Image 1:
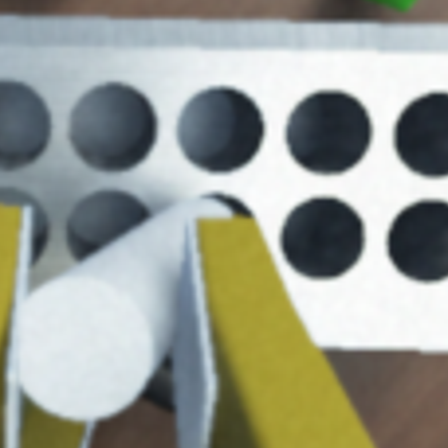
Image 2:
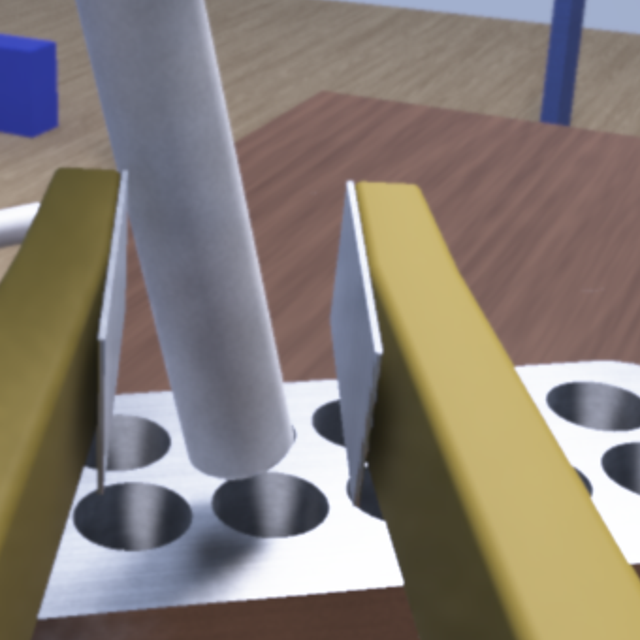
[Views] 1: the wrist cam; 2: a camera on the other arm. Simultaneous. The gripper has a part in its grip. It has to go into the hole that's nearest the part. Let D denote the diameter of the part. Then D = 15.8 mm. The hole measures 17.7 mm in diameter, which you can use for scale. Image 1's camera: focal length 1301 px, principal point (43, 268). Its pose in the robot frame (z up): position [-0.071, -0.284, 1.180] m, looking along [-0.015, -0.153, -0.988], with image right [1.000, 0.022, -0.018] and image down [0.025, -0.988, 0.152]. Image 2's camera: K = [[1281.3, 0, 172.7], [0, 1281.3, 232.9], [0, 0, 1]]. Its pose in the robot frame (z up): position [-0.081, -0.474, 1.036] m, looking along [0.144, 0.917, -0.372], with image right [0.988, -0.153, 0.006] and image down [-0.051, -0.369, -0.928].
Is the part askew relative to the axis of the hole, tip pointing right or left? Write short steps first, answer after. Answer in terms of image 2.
Tip at (241, 450)
50 mm back along its center line: (170, 134)
If it were straight, that would be at (251, 123)
The difference has a component of 80.6 px left
At about 7.58 px/mm, that's 80.6 / 7.58 = 10.6 mm
Its rear end leans asin(10.6 / 50) = 12° that way, so its tip points right
=> right
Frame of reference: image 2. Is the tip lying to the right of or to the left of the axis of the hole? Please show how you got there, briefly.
Tip at (241, 450), hole at (270, 503)
Gap along the axis ≈ 9.2 mm
Pushed straight in, it lands at (240, 503)
Its miss has a component of 30.1 px left
Scale that way ≈ 6.71 px/mm
Offset = 30.1 / 6.71 = 4.5 mm
=> left
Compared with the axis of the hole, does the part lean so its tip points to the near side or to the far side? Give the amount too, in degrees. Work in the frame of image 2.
2° to the far side
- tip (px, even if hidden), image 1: (198, 238)
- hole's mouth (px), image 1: (216, 236)
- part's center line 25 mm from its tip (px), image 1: (180, 254)
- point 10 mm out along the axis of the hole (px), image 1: (222, 242)
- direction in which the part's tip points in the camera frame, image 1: [0.23, -0.13, 0.96]
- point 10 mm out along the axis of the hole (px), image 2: (272, 445)
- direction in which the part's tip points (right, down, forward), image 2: [0.21, 0.90, 0.39]
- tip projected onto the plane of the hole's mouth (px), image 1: (193, 232)
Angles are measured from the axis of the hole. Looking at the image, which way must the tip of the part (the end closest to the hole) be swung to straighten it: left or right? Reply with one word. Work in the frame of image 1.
left
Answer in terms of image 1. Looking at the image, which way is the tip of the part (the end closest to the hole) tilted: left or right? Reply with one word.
right
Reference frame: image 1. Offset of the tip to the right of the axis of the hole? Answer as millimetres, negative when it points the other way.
-4.4
